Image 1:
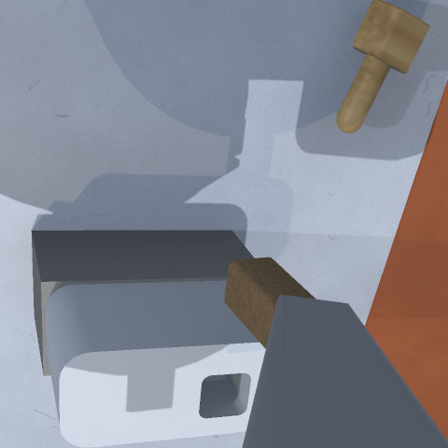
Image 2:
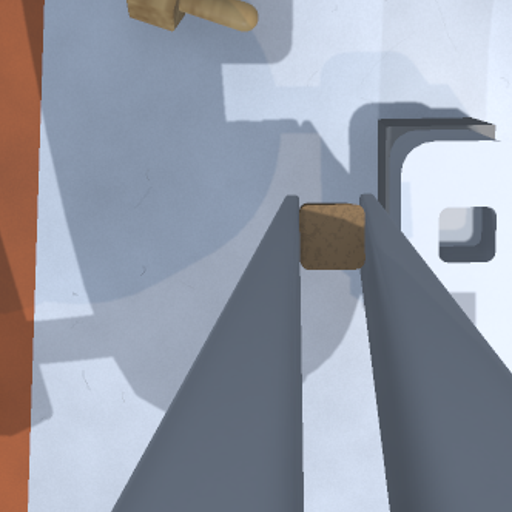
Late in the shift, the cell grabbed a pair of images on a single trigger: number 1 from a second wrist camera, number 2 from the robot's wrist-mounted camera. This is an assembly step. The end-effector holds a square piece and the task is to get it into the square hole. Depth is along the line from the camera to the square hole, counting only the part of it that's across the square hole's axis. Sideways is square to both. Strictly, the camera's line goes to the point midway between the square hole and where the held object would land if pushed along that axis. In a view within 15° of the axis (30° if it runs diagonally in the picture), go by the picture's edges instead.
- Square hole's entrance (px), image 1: (225, 395)
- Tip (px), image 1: (249, 281)
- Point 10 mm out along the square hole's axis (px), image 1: (236, 418)
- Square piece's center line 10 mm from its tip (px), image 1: (268, 301)
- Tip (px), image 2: (325, 228)
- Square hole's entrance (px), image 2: (467, 235)
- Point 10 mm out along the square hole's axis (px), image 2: (475, 244)
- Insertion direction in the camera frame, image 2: [0.05, -0.21, 0.98]
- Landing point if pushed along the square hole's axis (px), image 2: (325, 227)
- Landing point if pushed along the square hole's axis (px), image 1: (247, 279)
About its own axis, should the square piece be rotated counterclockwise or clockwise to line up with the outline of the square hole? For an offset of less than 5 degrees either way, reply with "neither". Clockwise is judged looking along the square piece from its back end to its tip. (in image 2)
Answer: neither
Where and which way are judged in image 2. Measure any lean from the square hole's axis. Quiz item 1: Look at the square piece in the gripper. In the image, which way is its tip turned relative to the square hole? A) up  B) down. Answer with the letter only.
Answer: B
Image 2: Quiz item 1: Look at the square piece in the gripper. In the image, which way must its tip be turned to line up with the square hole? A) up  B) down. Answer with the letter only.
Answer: A
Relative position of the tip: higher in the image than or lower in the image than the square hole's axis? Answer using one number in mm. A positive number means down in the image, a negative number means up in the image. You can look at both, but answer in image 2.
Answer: -1.5
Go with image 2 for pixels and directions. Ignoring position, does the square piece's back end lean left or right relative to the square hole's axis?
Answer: Right
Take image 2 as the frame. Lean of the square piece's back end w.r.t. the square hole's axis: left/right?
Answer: Right
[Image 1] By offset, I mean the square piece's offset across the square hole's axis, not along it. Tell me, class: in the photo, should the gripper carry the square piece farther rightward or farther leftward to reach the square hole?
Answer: It should carry it farther leftward.
